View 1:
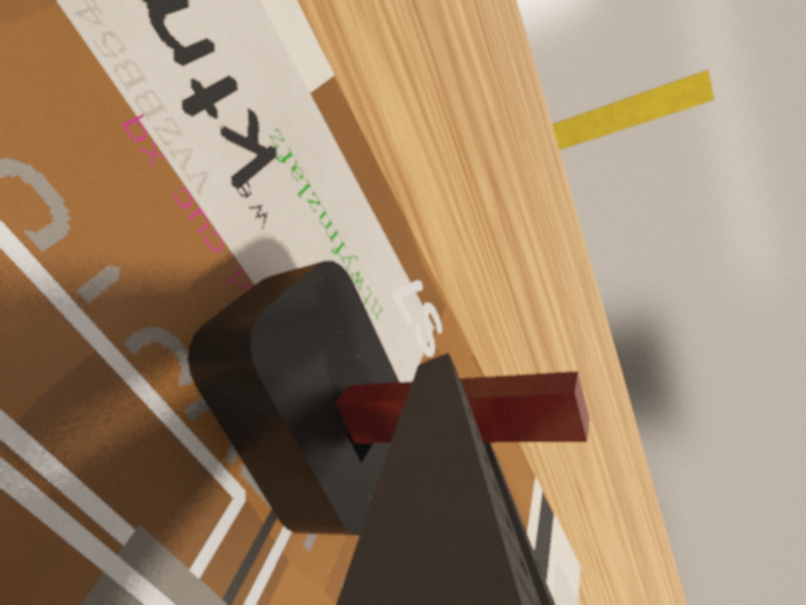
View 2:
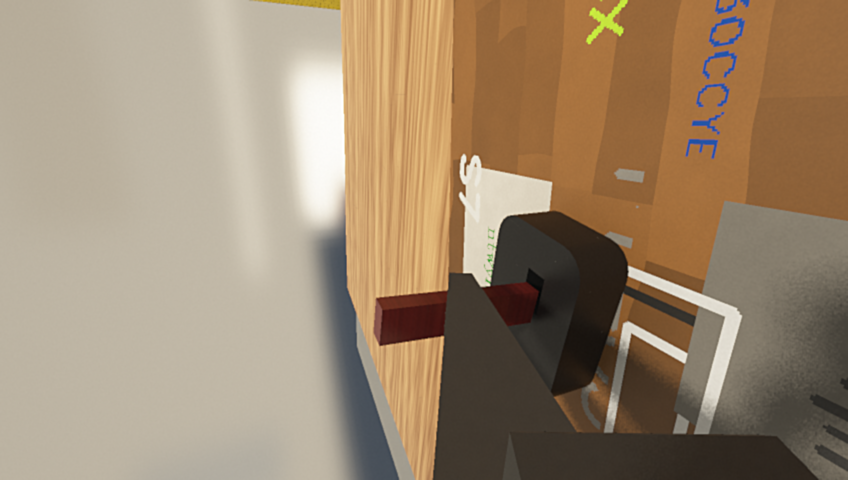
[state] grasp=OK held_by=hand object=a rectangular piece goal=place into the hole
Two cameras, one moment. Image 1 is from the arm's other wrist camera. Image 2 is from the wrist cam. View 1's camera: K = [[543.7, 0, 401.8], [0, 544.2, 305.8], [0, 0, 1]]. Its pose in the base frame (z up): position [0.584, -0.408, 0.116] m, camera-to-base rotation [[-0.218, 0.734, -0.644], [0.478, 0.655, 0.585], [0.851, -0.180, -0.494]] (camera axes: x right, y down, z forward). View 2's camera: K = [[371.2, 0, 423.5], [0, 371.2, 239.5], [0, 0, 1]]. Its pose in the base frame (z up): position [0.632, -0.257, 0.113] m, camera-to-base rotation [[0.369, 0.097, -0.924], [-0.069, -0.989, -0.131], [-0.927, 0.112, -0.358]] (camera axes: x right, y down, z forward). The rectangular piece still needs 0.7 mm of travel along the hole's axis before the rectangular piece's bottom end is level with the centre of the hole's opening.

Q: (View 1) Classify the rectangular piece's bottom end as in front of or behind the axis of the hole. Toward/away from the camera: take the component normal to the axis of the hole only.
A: in front
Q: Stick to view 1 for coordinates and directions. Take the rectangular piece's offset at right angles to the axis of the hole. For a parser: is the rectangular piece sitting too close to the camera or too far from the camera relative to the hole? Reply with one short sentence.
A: It is too close to the camera.
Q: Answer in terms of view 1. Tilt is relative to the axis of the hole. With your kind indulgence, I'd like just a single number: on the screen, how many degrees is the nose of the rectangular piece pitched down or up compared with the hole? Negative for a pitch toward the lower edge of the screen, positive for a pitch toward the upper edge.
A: +3°
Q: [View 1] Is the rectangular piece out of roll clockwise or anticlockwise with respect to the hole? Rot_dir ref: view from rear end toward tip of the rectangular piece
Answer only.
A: anticlockwise
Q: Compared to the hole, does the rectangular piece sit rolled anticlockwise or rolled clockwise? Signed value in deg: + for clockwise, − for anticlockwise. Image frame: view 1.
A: -3
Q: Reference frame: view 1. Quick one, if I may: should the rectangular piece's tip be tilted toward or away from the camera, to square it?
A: Away
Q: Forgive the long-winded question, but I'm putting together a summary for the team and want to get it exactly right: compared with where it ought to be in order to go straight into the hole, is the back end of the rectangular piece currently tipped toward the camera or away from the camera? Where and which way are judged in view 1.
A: Away
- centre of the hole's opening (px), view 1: (357, 429)
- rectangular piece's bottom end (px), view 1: (351, 414)
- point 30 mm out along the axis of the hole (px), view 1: (451, 421)
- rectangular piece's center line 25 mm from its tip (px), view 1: (431, 411)
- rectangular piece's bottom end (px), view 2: (528, 302)
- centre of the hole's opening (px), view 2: (532, 291)
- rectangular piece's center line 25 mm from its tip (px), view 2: (474, 309)
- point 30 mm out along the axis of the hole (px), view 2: (466, 304)
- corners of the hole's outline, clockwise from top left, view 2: (528, 267), (544, 279), (536, 315), (521, 301)
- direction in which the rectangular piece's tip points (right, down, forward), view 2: [0.92, -0.04, 0.38]
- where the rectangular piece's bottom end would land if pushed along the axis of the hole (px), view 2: (529, 302)
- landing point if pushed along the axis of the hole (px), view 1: (349, 414)
